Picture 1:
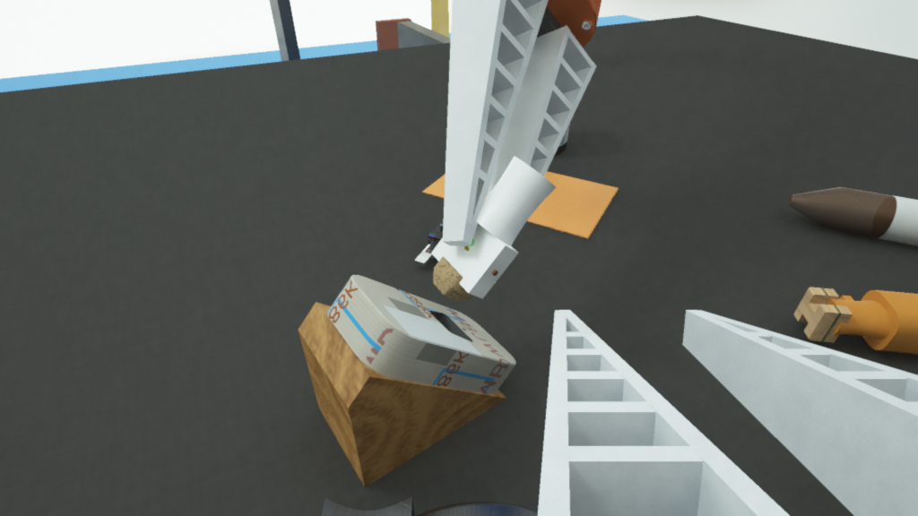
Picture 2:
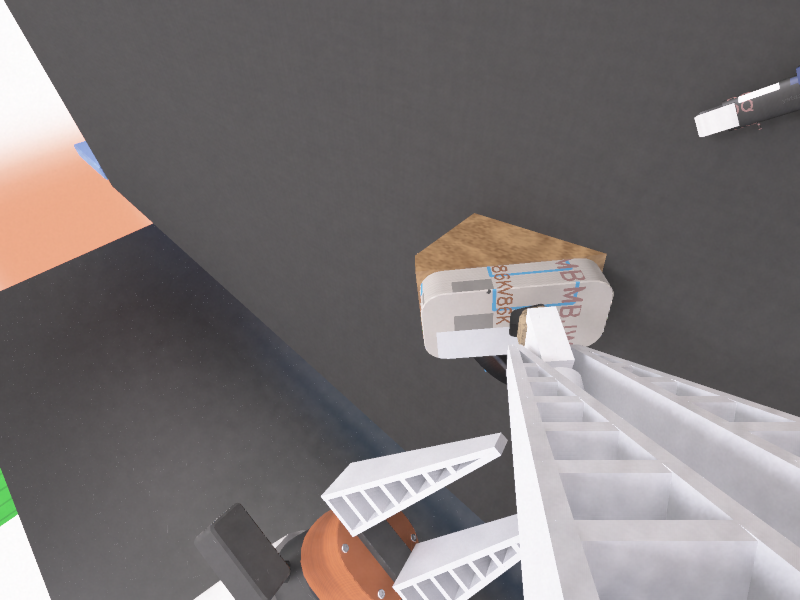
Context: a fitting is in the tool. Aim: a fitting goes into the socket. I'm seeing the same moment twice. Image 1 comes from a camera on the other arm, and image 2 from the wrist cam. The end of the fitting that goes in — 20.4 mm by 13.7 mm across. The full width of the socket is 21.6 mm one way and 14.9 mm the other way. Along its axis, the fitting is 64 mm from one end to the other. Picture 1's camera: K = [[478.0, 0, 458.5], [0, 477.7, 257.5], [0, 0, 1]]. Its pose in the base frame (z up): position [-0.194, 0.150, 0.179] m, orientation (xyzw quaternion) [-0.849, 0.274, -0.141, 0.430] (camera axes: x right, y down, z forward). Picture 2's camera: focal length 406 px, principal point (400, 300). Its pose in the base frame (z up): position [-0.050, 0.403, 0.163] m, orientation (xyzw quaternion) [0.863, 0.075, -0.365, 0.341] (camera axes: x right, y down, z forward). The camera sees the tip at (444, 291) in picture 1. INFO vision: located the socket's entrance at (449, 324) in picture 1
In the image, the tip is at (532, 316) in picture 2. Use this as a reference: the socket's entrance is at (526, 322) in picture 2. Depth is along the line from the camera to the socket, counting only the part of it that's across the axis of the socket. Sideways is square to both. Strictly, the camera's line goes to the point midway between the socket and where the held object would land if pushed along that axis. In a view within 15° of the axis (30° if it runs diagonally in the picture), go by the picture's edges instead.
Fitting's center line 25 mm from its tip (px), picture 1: (478, 245)
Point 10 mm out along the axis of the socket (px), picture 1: (462, 305)
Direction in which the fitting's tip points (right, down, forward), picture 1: [-0.59, 0.79, 0.18]
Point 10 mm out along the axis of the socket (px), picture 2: (531, 338)
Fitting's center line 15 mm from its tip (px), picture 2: (540, 345)
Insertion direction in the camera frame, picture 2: [0.00, -0.65, 0.76]
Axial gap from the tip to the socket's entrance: 9.3 mm
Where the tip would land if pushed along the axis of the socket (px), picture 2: (527, 302)
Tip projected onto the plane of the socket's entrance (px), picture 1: (432, 308)
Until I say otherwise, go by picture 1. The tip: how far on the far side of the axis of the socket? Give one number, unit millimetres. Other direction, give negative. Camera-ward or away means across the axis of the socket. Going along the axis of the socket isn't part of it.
7.3
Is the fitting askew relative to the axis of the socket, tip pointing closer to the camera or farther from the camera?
Farther
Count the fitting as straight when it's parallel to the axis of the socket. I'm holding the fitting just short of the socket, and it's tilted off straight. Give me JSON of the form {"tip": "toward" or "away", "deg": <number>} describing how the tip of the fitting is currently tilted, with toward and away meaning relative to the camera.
{"tip": "away", "deg": 3.9}
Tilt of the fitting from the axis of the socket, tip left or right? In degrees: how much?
3.2 degrees left
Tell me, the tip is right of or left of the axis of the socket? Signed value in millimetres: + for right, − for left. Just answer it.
-10.0
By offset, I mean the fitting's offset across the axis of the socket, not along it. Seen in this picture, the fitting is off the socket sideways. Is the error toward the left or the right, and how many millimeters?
Toward the left, 10.0 mm
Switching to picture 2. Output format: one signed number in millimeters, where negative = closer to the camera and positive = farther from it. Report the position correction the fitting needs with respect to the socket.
11.9
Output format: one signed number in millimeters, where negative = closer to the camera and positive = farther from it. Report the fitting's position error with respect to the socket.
-11.9
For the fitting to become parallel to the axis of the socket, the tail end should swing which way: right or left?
Right
